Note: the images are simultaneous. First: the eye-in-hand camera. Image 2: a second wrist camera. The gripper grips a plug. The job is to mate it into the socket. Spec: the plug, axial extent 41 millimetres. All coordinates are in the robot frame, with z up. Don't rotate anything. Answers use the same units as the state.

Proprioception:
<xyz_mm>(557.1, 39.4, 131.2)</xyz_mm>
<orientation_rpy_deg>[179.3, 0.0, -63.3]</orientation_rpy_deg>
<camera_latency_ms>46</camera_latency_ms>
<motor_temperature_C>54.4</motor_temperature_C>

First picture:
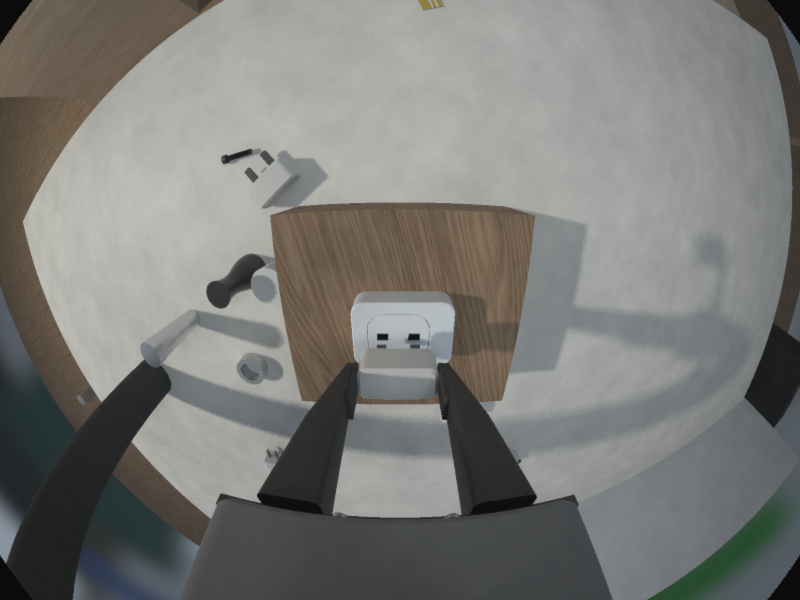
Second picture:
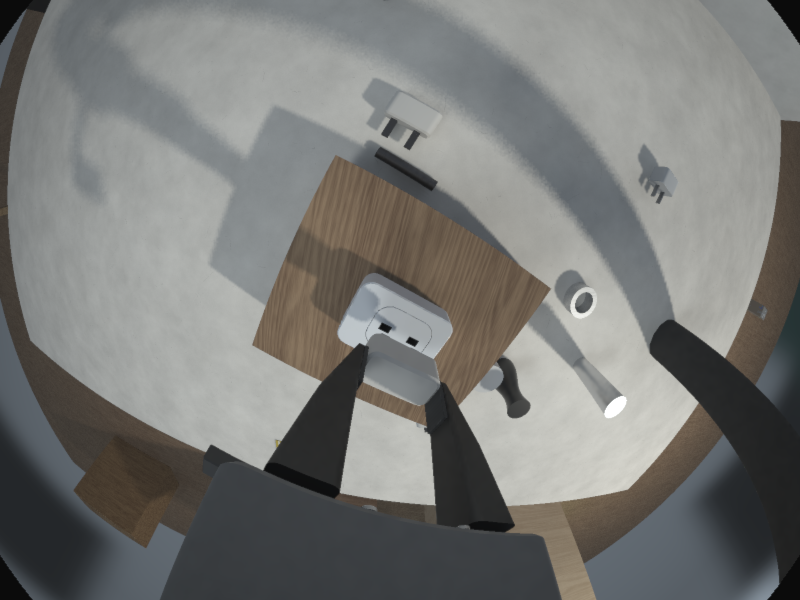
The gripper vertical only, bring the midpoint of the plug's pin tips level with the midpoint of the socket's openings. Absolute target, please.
(557.1, 39.4, 118.5)
